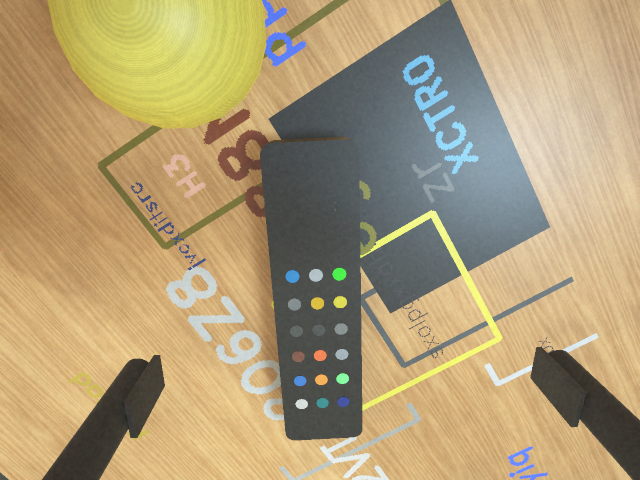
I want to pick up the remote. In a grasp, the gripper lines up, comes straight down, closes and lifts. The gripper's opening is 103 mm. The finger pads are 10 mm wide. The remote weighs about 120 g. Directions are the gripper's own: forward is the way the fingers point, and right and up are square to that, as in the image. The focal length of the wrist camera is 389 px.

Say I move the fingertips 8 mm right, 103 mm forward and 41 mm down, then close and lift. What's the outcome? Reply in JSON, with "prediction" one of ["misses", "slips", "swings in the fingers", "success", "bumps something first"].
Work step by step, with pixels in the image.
Open fingertips: [253, 314] and [435, 311]
Their height above the table: 7 mm
Way in: clear.
The fingers overlap it by 12 mm from their tips.
Width at the pads: 46 mm
Once gripped, the pads press on it about 5° from head-on.
Weight: about 120 g
Center of mass: [317, 301], 9 mm horizontally from the middle of where it's gripped
The pads can hold that.
Answer: {"prediction": "success"}

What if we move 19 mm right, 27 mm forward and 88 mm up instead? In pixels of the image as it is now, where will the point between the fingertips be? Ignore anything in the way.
[416, 30]

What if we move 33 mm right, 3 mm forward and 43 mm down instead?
[447, 470]

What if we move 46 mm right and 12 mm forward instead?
[494, 338]

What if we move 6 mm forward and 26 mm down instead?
[346, 425]

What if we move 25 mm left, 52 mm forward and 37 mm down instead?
[278, 365]

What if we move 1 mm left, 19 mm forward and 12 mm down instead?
[340, 360]

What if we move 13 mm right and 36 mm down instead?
[389, 463]
